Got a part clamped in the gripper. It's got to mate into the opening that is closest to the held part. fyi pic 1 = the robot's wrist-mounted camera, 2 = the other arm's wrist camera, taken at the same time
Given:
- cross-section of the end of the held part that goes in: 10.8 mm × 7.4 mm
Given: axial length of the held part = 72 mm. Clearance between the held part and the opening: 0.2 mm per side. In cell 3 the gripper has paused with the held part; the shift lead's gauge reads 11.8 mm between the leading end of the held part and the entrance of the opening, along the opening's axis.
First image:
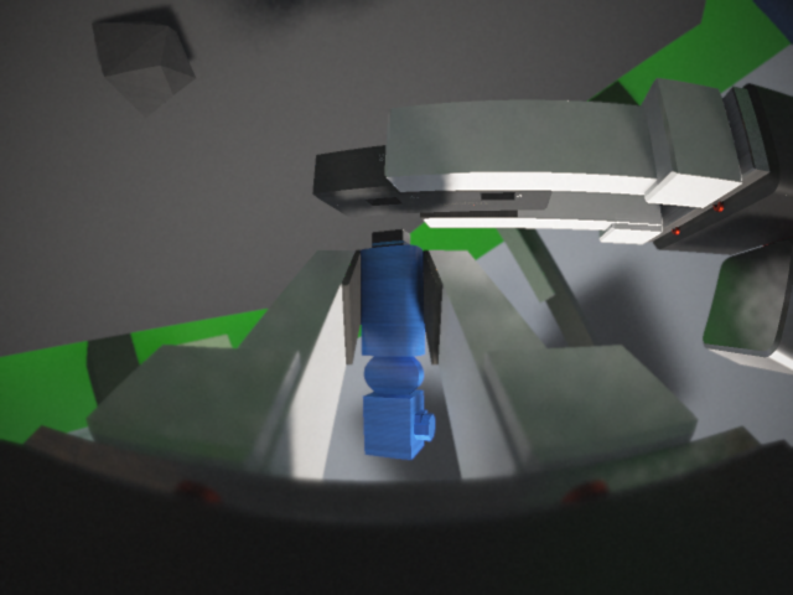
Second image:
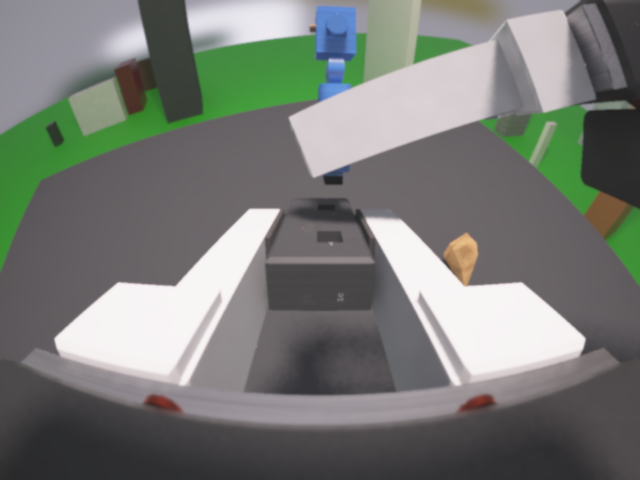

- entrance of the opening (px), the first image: (383, 201)
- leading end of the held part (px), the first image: (391, 232)
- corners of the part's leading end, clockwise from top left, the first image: (372, 232), (402, 228), (409, 233), (380, 236)
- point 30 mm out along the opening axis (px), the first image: (381, 288)
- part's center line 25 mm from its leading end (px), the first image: (392, 308)
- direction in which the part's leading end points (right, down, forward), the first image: [-0.02, -1.00, 0.07]
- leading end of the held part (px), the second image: (332, 182)
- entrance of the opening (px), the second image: (326, 207)
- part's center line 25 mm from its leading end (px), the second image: (333, 122)
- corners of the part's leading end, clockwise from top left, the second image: (323, 179), (339, 180), (342, 184), (324, 184)
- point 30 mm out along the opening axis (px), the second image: (327, 138)
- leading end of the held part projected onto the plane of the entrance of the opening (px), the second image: (332, 209)
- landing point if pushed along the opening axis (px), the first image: (392, 199)
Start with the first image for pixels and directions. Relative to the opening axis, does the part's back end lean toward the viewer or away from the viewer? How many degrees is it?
toward, 1°
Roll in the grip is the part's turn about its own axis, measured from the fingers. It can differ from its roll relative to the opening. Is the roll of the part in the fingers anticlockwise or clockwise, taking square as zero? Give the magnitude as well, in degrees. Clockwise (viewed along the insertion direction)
anticlockwise, 20°
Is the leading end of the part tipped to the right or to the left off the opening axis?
left
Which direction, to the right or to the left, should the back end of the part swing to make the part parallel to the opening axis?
left
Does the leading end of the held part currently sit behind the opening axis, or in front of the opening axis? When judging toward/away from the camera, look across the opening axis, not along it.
in front
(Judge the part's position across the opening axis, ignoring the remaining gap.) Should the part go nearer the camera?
No
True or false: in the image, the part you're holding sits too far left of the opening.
False
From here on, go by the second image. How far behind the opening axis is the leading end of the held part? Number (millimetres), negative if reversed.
-3.6
